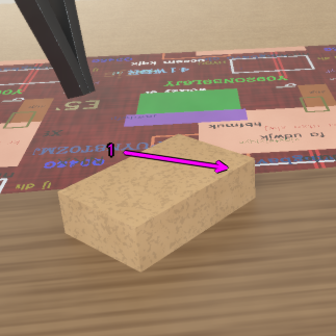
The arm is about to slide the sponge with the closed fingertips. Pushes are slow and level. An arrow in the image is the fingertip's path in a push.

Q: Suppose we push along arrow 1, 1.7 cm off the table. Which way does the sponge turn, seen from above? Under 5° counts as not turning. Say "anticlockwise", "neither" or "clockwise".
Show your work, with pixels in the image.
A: The push goes from (125, 152) to (225, 167).
In the image, it goes mostly right.
The center of mass is at (162, 194). Projected to the push's height, it's at (161, 187).
The push's line passes above the center of mass.
Pushing right, above the center of mass, turns it clockwise.
Answer: clockwise
